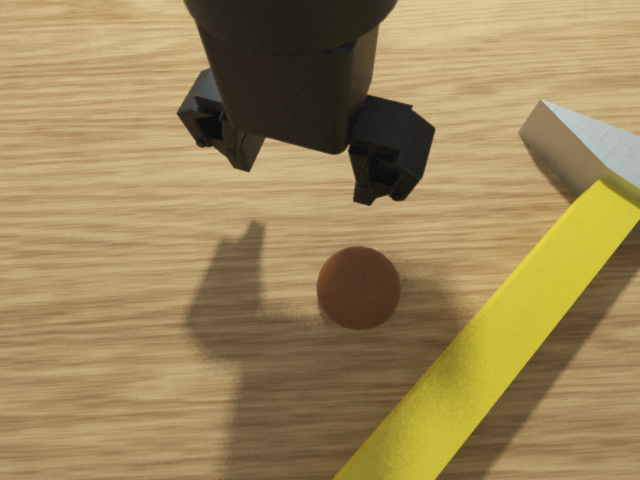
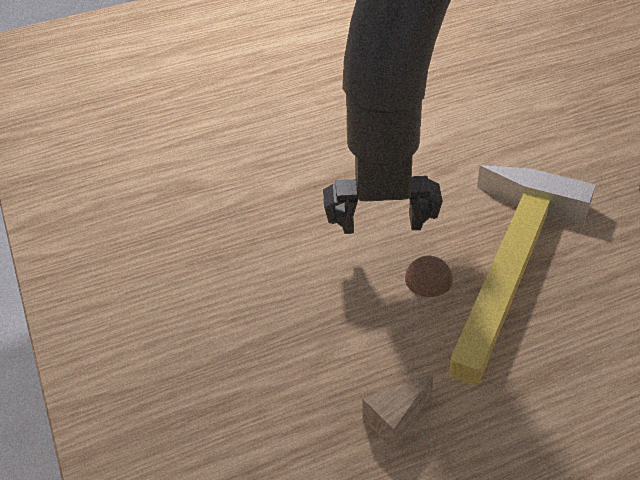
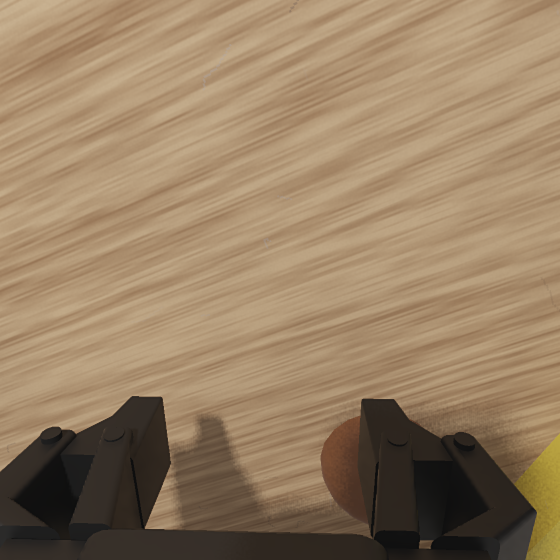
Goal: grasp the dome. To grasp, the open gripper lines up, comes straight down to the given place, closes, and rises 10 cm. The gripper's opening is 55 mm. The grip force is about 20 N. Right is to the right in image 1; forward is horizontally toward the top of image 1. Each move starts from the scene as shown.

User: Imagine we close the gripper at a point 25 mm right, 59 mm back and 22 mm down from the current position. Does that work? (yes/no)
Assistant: no

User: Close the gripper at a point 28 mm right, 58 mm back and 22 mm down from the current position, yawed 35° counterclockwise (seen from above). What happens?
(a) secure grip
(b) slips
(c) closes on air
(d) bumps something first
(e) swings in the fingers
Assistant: b

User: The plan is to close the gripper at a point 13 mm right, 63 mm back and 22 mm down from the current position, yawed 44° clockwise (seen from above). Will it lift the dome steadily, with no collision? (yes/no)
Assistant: no

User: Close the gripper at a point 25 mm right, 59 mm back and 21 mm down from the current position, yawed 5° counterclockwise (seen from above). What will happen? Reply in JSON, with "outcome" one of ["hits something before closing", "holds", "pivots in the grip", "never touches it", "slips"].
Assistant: {"outcome": "slips"}

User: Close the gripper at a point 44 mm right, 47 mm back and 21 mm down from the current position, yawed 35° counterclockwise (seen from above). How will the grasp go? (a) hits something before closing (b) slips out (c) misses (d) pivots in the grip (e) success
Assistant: a

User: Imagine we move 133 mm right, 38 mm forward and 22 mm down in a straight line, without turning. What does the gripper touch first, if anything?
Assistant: The hammer

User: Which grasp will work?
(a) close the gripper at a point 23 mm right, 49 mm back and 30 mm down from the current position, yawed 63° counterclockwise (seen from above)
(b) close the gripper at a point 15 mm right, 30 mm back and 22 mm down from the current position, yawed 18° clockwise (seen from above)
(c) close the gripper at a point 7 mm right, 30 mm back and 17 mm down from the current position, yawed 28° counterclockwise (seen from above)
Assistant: (a)
